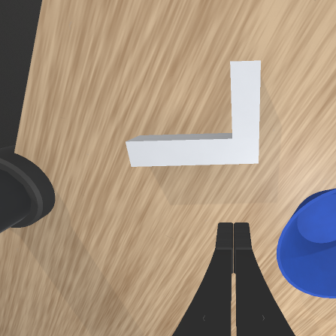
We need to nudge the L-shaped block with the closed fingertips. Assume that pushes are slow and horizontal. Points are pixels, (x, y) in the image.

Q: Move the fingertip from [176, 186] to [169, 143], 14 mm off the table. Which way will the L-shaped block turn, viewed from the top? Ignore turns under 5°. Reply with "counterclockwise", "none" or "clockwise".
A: clockwise

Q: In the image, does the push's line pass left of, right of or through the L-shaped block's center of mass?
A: Left of it
